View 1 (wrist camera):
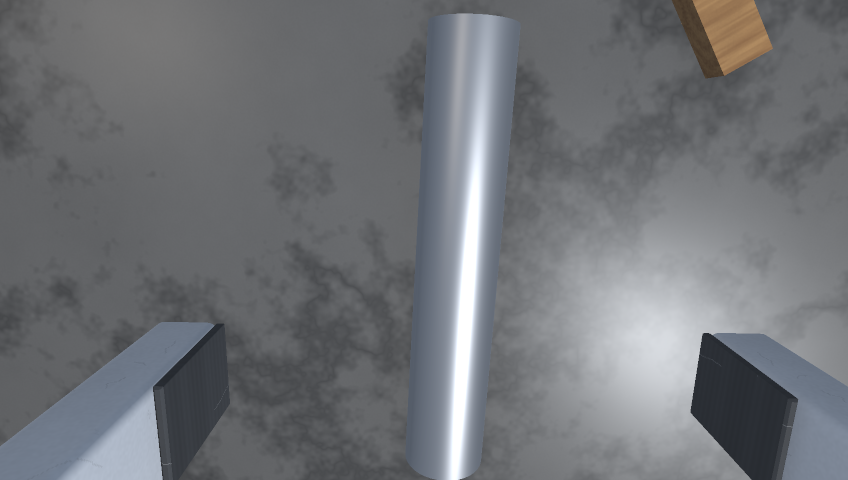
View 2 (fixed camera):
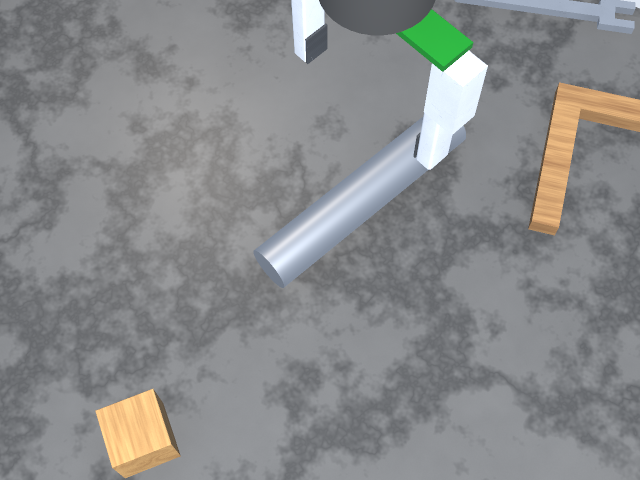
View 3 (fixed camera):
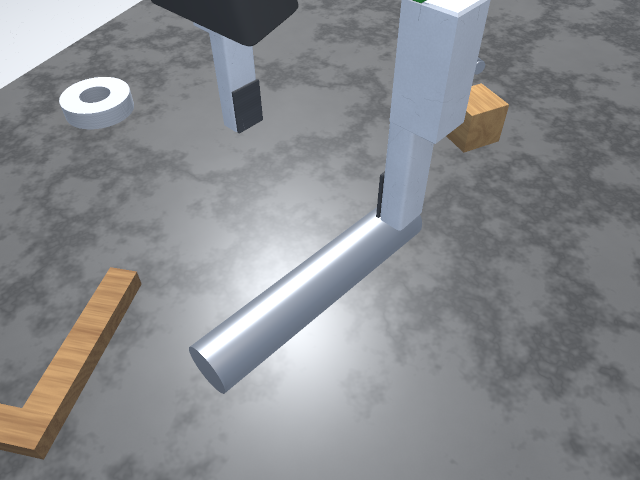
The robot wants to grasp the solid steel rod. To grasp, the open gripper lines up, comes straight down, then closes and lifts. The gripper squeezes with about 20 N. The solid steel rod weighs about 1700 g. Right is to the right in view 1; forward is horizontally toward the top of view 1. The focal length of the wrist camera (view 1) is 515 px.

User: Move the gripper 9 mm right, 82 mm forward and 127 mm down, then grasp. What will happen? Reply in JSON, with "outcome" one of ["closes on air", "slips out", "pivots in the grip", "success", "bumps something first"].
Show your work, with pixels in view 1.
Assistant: Open fingertips: (342, 49) and (585, 55)
Their height above the table: 10 mm
Way in: clear.
The fingers overlap it by 28 mm from their tips.
Width at the pads: 37 mm
Once gripped, the pads press on it head-on.
Weight: about 1700 g
Center of mass: (457, 260), 90 mm horizontally from the middle of where it's gripped
That's more twist than the pads can resist.
Answer: {"outcome": "pivots in the grip"}
